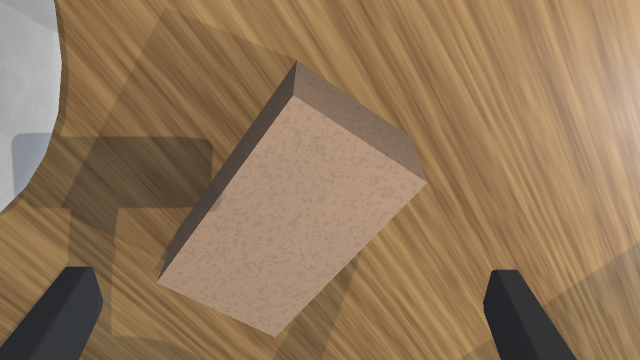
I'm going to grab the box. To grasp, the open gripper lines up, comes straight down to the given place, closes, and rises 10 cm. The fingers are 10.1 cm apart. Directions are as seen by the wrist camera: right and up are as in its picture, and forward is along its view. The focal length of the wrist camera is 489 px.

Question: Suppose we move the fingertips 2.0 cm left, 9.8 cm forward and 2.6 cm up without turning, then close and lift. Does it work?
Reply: No.
